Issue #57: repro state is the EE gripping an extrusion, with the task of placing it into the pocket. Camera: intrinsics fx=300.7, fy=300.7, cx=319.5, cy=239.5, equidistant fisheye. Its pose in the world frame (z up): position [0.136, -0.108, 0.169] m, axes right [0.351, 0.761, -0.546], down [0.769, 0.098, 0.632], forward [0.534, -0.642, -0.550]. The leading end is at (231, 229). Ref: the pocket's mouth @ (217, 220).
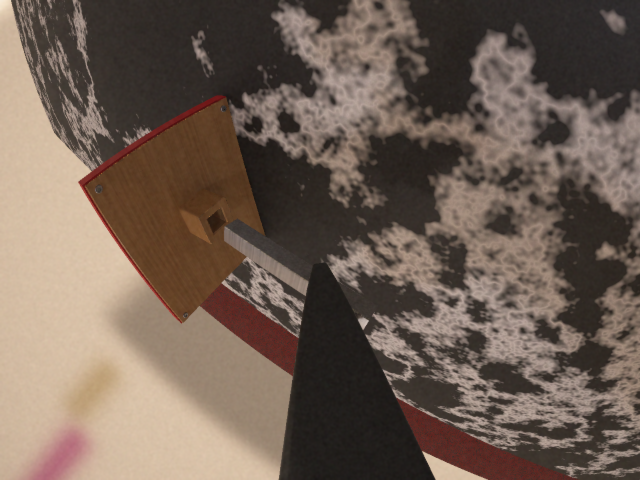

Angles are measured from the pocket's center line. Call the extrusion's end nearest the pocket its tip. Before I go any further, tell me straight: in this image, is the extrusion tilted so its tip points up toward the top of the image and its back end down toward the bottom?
Yes

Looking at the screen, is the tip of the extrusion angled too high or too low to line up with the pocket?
Too high

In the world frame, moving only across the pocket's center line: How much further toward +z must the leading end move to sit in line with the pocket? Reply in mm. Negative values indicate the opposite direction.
-8.4

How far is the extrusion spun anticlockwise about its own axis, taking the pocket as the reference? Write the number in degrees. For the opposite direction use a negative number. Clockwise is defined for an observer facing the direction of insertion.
-14

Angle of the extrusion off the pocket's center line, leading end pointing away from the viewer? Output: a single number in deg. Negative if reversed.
-11

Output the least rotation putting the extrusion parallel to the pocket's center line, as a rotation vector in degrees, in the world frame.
[0, 0, 13]

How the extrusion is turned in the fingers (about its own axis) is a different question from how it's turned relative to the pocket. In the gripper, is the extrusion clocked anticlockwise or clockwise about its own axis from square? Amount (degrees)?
Anticlockwise, 1°

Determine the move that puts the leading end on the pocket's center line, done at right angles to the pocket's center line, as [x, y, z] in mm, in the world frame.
[10.2, -3.3, -8.4]

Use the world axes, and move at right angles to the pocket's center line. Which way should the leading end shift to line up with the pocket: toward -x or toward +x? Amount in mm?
+x, 10.2 mm

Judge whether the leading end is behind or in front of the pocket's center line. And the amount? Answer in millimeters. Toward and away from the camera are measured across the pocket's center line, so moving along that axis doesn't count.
In front, 13.6 mm

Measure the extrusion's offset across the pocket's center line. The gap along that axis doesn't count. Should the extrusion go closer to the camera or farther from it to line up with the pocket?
Farther
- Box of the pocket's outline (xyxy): [207, 207, 227, 233]
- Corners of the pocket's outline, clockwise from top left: (207, 219), (221, 207), (227, 222), (214, 233)
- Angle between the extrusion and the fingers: 58°
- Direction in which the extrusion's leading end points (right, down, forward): [-0.83, -0.49, 0.28]
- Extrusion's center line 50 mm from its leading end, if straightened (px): (309, 266)
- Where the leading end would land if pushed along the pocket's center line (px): (201, 215)
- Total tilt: 13°
